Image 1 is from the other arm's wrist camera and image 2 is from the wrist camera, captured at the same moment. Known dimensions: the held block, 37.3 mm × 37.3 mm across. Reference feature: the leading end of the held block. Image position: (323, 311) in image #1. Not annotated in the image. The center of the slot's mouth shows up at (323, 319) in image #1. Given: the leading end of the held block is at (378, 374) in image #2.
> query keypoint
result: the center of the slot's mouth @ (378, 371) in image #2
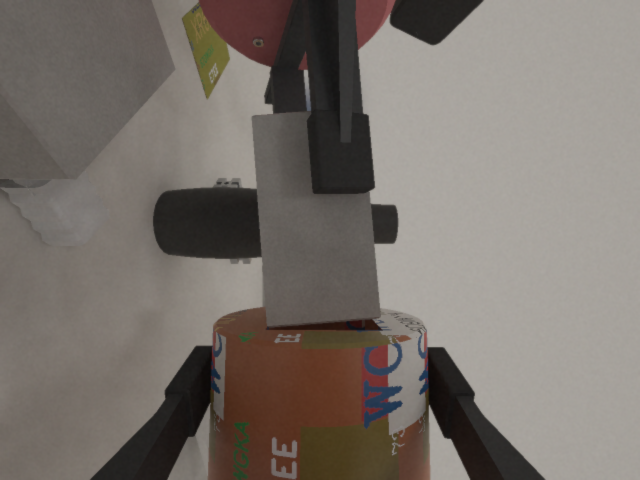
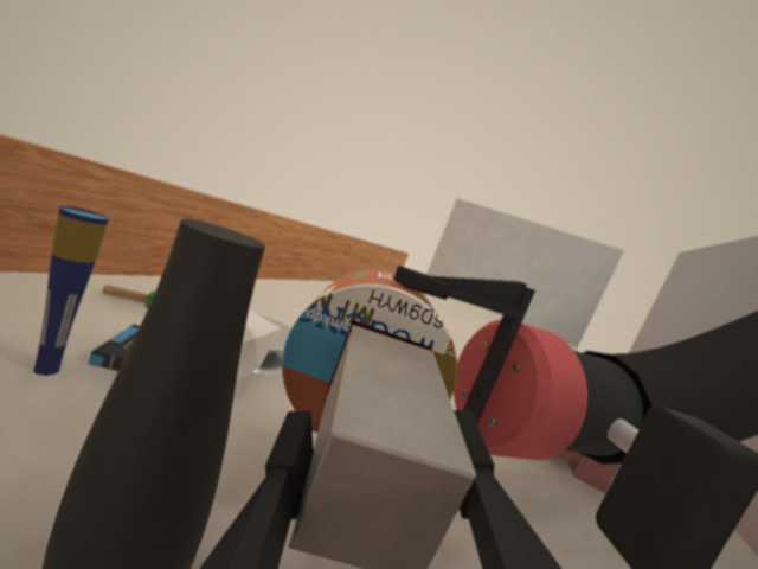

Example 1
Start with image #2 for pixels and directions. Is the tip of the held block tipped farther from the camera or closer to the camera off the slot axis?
closer
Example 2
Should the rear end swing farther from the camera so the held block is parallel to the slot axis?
no
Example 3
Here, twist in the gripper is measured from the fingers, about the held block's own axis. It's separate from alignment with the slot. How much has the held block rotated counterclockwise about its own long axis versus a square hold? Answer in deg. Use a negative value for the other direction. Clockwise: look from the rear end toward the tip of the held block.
-20
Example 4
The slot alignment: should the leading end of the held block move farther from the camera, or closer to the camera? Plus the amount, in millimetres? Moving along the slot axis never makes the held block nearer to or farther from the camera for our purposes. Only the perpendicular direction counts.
0.0 mm
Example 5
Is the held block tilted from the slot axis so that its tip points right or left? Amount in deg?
1 degree left
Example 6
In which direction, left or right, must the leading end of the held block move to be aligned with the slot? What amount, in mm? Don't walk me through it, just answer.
0.3 mm left
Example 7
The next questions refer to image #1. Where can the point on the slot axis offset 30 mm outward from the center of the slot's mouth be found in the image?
(323, 242)
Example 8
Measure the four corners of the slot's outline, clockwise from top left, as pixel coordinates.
(280, 310), (365, 311), (383, 330), (264, 329)
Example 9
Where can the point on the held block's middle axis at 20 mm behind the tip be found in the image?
(319, 260)
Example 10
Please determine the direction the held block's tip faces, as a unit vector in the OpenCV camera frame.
[0.08, 1.00, -0.04]
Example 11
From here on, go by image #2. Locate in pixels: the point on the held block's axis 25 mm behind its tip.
(379, 406)
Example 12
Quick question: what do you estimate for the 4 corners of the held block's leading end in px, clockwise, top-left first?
(353, 326), (430, 352), (402, 418), (328, 395)
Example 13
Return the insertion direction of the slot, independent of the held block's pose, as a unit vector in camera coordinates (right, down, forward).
[0.01, -0.15, 0.99]
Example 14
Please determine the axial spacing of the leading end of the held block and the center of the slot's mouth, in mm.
2.8
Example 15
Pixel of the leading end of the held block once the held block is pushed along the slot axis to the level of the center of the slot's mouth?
(379, 371)
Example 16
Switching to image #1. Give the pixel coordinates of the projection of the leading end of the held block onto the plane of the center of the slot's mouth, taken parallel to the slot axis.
(323, 319)
